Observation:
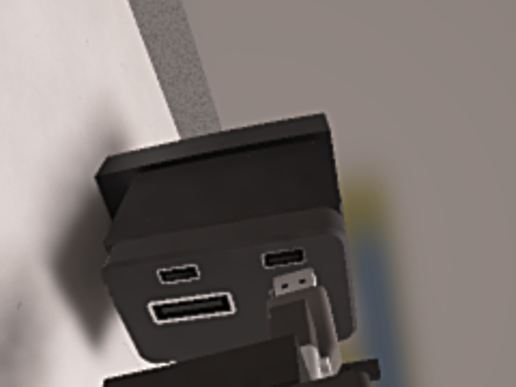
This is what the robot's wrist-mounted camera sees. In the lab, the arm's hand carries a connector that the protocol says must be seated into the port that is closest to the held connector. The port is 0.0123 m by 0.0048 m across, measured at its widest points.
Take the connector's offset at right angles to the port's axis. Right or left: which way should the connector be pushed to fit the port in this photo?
It should be pushed to the left.
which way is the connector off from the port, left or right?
right
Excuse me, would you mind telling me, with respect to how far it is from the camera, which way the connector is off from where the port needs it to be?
Too far from the camera
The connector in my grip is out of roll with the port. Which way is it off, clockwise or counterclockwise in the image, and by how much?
Counterclockwise, by 6.1°.
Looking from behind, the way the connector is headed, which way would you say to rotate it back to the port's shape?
Clockwise.
